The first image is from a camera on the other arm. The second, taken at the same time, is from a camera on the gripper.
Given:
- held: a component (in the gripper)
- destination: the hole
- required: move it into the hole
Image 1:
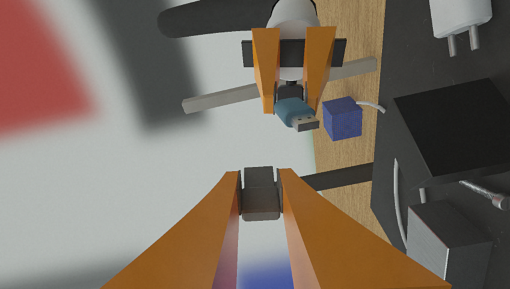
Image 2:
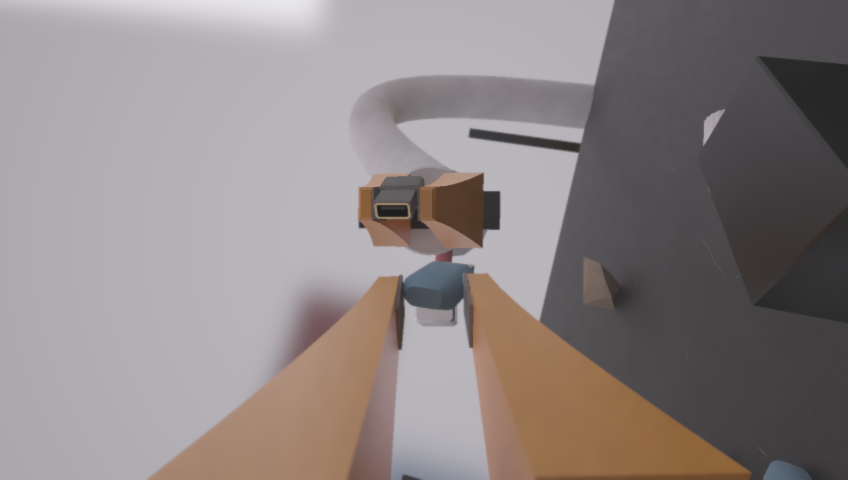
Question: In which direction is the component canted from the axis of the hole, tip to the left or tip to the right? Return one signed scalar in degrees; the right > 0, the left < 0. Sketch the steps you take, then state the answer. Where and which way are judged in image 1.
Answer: Tip at (308,126)
30 mm back along its center line: (289,107)
If it were straight, that would be at (299,92)
The difference has a component of 11.3 px to the left
At about 1.66 px/mm, that's 11.3 / 1.66 = 6.8 mm
Its rear end leans asin(6.8 / 30) = 13° that way, so its tip points to the right
Final answer: 13
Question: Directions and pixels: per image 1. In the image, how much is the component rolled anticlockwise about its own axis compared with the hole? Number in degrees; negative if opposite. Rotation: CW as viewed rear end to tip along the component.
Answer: -1
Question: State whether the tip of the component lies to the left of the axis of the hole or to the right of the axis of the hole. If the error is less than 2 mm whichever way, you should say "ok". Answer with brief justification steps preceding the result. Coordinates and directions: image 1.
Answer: Tip at (308,126), hole at (258,170)
Gap along the axis ≈ 12.6 mm
Pushed straight in, it lands at (313,144)
Its miss has a component of 58.0 px to the right
Scale that way ≈ 1.97 px/mm
Offset = 58.0 / 1.97 = 29.4 mm
Final answer: right
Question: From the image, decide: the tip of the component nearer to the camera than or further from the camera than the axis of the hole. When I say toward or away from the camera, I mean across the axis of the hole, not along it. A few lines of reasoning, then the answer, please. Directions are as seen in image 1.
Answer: Image 1: tip at (308,126), hole at (258,170)
Image 2: tip at (459,268), hole at (392,210)
Let g be the gap along the axis, d the offset away from image 1's camera, and s the offset to the right in image 1
s ≈ 29.4 mm
In image 1 it looks 21.1 mm out along the axis: 0.81 g - 0.59 d + 0.08 s = 21.1
In image 2 it looks 7.5 mm out along the axis: 0.47 g - 0.81 d - 0.35 s = 7.5
Solving: g = 12.4 mm, d = -14.8 mm
Final answer: nearer
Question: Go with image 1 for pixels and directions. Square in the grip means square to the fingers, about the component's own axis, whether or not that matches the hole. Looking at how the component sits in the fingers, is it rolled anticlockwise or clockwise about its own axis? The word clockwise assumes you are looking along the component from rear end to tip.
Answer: clockwise
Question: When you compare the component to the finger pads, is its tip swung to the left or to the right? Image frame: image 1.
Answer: right
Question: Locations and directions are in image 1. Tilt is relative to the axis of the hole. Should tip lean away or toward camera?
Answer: away
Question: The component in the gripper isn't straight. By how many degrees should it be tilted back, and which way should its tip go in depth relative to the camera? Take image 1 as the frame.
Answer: 18°, tip away from the camera
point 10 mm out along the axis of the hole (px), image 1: (257,156)
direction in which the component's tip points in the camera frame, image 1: [0.20, 0.45, -0.87]
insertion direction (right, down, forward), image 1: [0.03, 0.74, -0.67]
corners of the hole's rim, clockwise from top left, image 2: (376,204), (407,204), (408,216), (377,216)
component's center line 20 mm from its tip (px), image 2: (443,281)
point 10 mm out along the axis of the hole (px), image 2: (386,221)
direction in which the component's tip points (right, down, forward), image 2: [0.35, -0.15, 0.92]
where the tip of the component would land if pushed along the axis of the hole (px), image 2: (461,252)
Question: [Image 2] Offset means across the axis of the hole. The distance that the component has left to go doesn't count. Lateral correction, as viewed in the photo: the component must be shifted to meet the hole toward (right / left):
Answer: Left
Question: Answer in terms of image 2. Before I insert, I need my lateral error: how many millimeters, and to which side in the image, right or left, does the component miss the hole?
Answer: 31.7 mm, right
